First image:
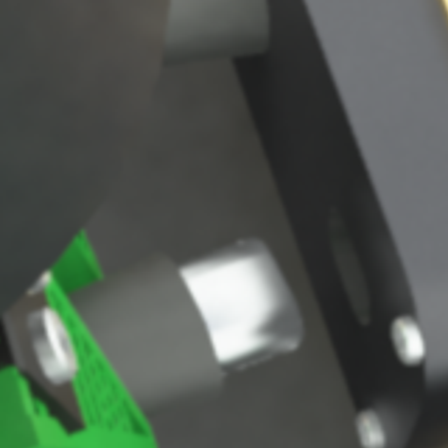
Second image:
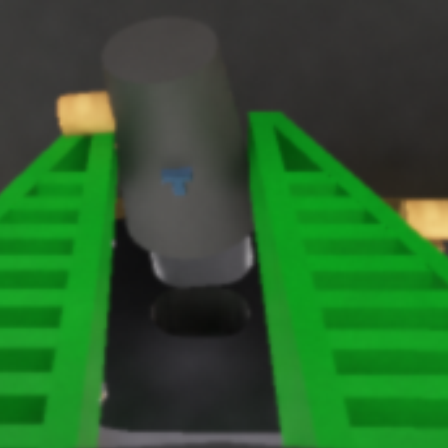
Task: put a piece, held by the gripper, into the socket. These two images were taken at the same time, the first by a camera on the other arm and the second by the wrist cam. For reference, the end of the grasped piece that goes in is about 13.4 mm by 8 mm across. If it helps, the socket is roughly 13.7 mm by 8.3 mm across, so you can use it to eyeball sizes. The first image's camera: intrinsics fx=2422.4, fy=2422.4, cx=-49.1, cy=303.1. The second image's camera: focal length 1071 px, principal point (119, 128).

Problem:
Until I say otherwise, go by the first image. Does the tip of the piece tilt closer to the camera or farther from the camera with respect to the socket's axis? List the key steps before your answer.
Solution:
Tip at (277, 290)
10 mm back along its center line: (195, 321)
If it were straight, that would be at (190, 311)
The difference has a component of 1.3 px closer to the camera
At about 1.77 px/mm, that's 1.3 / 1.77 = 0.7 mm
Its tail end leans asin(0.7 / 10) = 4° that way, so its tip points farther from the camera
Answer: Farther
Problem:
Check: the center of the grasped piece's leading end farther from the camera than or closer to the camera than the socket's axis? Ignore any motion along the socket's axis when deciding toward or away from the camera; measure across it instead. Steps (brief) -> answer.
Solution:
The first image: tip at (277, 290), socket at (348, 266)
The second image: tip at (203, 263), socket at (200, 312)
Let g be the gap along the axis, d the offset away from the first image's camera, and s the offset downward in the first image
s ≈ 0.7 mm
In the first image it looks 8.2 mm out along the axis: 0.97 g + 0.26 d = 8.2
In the second image it looks 6.6 mm out along the axis: 0.58 g + 0.77 d + 0.28 s = 6.6
Solving: g = 7.8 mm, d = 2.4 mm
Answer: Farther
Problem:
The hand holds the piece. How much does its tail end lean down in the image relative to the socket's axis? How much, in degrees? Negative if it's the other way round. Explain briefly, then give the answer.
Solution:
Tip at (277, 290)
10 mm back along its center line: (195, 321)
If it were straight, that would be at (190, 311)
The difference has a component of 11.3 px down in the image
At about 9.09 px/mm, that's 11.3 / 9.09 = 1.2 mm
Its tail end leans asin(1.2 / 10) = 7° that way, so its tip points up in the image
Answer: 7
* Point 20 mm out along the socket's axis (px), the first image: (174, 308)
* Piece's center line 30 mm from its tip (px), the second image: (172, 111)
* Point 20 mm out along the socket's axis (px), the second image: (203, 220)
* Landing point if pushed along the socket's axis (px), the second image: (202, 297)
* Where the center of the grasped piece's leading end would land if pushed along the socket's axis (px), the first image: (344, 274)
